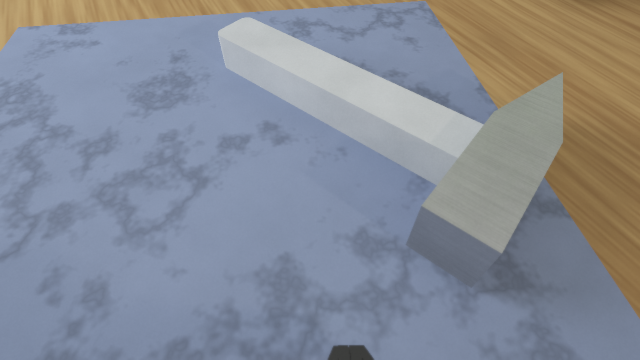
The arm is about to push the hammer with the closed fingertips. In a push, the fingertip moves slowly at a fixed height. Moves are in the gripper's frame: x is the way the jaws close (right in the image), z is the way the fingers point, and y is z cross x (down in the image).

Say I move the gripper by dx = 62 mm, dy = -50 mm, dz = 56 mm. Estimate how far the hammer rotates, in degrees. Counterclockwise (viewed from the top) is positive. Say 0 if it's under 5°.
0
